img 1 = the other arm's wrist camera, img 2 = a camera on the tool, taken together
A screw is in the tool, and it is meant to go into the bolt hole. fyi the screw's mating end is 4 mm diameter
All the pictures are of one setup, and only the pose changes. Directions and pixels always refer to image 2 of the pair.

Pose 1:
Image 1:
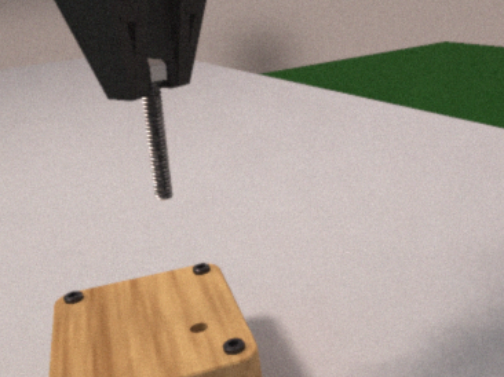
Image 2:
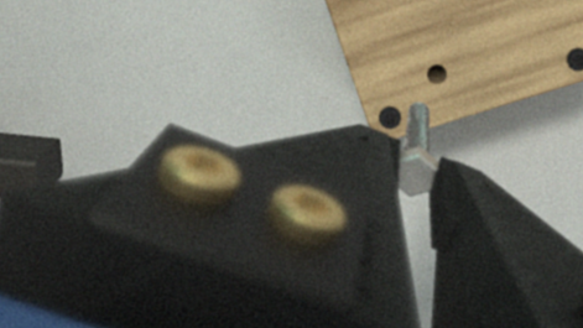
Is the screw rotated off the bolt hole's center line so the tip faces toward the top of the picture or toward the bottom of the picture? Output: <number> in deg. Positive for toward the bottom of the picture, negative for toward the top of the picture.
-5.3
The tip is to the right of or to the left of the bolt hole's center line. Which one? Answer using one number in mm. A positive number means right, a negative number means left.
-4
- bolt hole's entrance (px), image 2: [436, 74]

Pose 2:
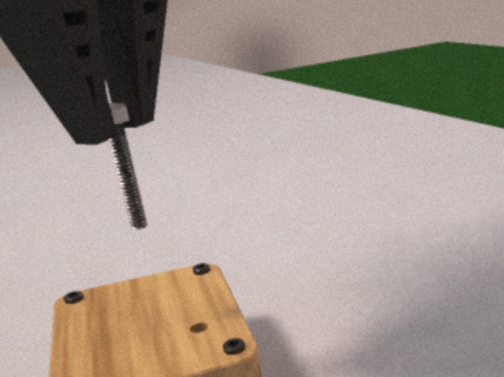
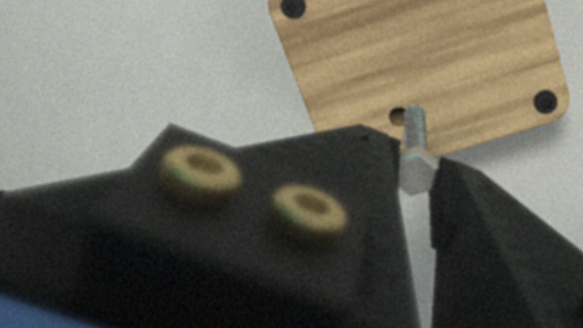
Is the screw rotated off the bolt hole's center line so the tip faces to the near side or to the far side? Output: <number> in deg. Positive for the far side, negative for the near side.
0.1
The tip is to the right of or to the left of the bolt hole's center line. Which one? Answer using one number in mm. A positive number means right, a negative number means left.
3
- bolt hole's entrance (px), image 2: [399, 116]
